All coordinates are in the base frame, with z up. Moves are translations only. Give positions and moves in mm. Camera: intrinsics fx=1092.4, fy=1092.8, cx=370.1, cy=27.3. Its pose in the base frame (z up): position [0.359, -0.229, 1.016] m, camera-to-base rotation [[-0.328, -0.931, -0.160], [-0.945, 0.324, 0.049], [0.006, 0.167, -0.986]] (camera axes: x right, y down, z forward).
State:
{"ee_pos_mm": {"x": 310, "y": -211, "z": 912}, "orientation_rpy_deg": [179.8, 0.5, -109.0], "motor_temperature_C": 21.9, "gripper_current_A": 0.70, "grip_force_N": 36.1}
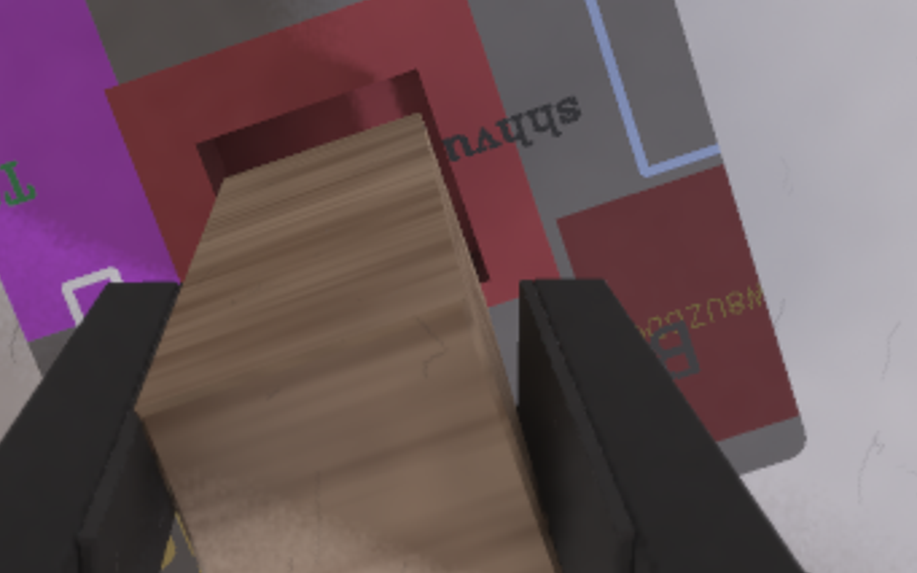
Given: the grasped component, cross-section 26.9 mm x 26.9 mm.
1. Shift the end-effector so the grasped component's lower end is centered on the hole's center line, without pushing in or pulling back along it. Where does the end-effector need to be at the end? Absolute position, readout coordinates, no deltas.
{"x": 310, "y": -209, "z": 912}
